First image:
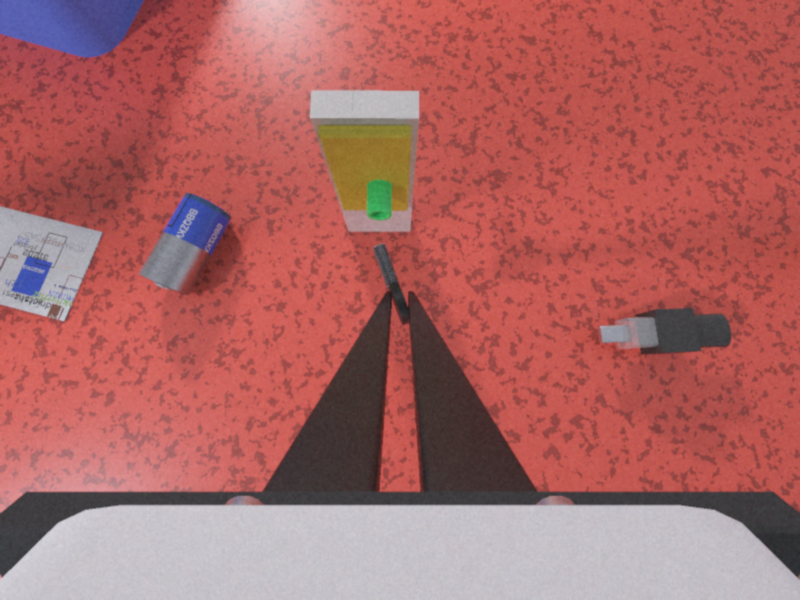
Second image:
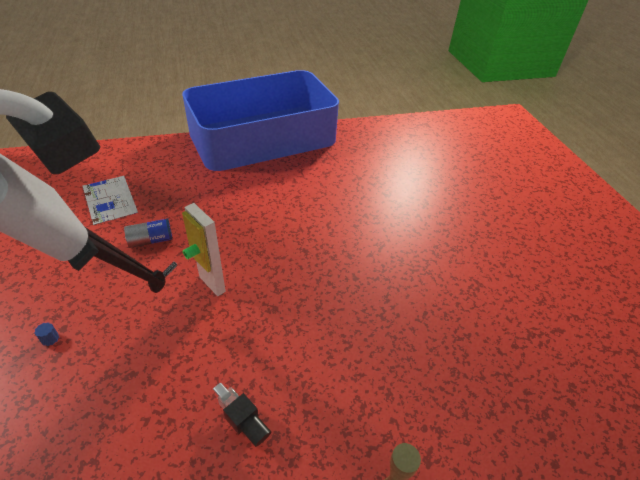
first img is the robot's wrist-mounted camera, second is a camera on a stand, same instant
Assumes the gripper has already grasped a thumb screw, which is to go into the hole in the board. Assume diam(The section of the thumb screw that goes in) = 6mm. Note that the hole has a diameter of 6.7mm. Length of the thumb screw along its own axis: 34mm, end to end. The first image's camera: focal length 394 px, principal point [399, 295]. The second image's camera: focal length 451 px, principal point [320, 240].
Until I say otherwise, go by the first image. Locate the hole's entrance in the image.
[379, 215]

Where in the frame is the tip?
[378, 246]

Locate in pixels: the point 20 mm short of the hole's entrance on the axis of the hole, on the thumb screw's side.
[378, 262]

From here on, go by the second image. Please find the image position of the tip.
[175, 263]

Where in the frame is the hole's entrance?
[185, 254]

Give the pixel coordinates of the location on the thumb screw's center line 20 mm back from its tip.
[161, 277]

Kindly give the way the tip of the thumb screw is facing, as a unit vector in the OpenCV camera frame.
[0.46, -0.62, 0.63]

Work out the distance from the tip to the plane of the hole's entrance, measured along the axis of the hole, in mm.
11.7 mm

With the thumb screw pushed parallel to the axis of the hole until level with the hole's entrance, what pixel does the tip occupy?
[185, 258]

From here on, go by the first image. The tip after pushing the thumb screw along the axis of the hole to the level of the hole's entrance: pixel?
[379, 220]

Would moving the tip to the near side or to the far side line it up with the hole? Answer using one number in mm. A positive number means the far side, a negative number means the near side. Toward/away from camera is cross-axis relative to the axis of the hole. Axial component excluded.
-4.6

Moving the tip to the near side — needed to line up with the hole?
yes

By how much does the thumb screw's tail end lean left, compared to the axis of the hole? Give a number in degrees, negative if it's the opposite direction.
-20

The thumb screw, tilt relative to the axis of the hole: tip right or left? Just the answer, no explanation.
left

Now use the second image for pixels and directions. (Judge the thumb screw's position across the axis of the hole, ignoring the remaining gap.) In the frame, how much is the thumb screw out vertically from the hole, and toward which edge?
2.9 mm, toward the bottom edge
